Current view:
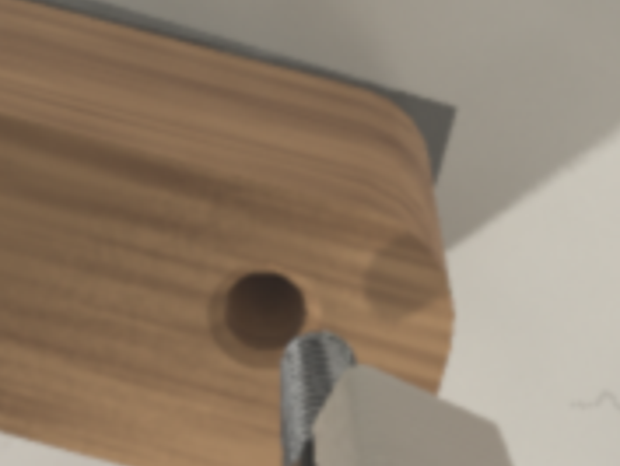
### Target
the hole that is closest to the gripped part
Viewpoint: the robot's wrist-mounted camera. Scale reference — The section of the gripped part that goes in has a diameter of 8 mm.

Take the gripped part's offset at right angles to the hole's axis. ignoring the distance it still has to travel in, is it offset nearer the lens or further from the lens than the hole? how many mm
further from the lens, 1.8 mm

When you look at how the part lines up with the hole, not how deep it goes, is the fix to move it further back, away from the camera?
No

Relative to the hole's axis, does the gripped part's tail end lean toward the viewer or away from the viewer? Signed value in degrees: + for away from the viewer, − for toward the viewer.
5

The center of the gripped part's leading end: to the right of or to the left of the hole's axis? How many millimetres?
6.3 mm right

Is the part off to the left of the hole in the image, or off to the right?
It's off to the right.

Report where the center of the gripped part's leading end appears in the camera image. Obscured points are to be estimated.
(319, 363)

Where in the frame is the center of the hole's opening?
(264, 316)

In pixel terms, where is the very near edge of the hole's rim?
(269, 276)

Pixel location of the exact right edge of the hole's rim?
(306, 322)

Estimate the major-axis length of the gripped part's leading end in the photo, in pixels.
75

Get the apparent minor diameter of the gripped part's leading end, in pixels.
67

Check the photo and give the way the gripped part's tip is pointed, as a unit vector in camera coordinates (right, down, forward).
[0.00, -0.23, 0.97]

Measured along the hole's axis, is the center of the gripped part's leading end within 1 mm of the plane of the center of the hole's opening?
No

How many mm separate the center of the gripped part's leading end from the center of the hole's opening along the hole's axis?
5.5 mm

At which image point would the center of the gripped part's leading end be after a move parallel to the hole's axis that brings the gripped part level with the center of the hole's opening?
(320, 340)
